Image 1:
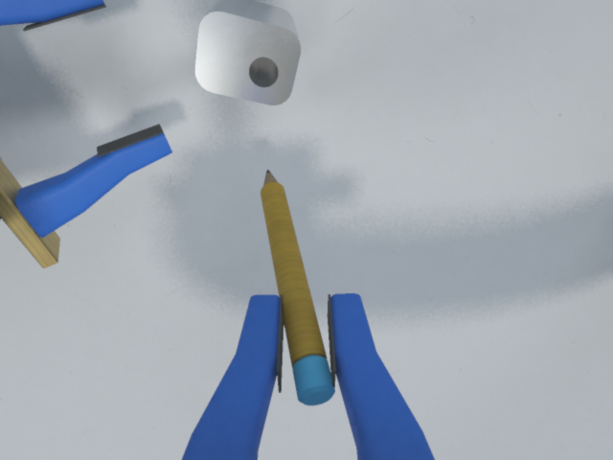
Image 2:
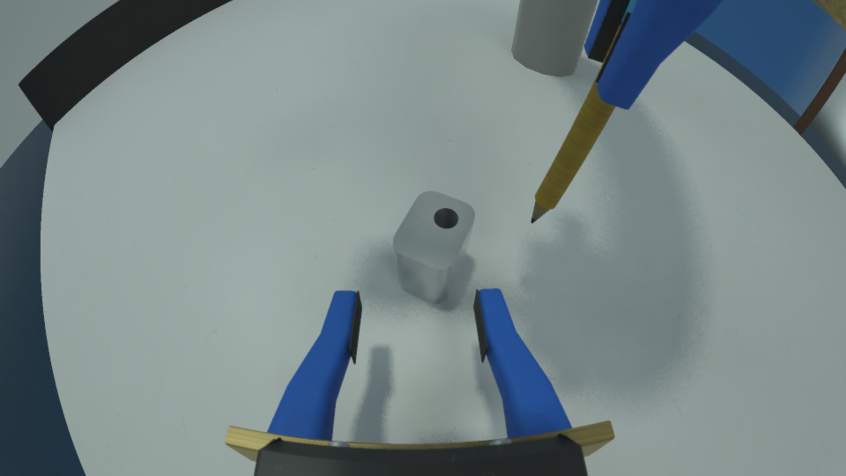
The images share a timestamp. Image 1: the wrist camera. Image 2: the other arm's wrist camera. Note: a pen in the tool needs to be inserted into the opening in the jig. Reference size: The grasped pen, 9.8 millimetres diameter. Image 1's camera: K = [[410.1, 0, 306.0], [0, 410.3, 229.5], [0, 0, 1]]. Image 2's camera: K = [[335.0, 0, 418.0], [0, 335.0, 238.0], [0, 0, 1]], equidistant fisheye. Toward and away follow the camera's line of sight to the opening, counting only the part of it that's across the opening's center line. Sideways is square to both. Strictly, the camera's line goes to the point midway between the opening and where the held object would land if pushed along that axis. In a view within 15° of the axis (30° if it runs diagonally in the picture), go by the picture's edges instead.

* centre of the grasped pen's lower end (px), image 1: [267, 170]
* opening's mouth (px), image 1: [263, 72]
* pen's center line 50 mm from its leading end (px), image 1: [286, 256]
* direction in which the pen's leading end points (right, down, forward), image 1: [-0.19, -0.68, 0.71]
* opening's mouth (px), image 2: [446, 218]
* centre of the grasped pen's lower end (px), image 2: [531, 222]
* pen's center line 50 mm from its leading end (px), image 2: [584, 132]
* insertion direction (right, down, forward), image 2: [0.01, 0.50, 0.86]
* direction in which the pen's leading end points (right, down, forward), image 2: [-0.13, 0.57, 0.81]
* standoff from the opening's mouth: 8.6 mm
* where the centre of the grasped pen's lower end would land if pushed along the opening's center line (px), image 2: [526, 232]
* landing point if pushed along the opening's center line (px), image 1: [267, 161]

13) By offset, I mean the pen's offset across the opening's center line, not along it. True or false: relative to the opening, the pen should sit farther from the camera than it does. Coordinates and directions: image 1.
False

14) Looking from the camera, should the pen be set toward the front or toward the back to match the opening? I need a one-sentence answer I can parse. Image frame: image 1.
It should be set toward the front.

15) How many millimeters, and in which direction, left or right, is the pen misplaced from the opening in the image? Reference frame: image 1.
1.8 mm, right

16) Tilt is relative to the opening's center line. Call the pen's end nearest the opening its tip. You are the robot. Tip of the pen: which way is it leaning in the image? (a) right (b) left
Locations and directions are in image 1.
b

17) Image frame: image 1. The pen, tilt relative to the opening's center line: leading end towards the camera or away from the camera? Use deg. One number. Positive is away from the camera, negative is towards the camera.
-7

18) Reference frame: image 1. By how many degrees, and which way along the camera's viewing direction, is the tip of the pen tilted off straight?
7° toward the camera

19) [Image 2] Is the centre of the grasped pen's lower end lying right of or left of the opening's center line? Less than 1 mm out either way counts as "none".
right

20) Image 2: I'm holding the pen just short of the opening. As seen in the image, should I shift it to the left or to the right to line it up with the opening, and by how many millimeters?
To the left, 37.2 mm

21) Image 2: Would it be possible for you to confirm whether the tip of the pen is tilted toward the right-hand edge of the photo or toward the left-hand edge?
It is tilted toward the left-hand edge.

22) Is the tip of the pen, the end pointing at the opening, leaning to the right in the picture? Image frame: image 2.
No
